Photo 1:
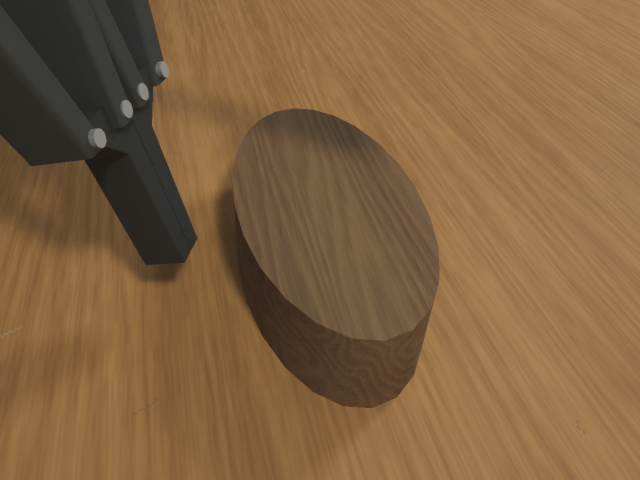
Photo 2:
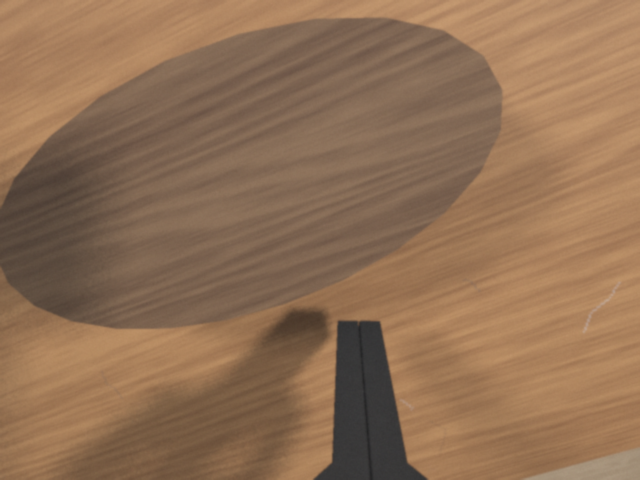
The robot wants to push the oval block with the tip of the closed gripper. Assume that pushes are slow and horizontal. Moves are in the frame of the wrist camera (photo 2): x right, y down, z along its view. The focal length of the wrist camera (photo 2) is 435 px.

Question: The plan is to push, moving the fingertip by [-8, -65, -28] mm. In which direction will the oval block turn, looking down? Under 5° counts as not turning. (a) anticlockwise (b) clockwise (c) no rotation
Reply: a

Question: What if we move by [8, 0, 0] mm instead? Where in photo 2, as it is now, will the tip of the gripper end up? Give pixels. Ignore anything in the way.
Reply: [385, 336]
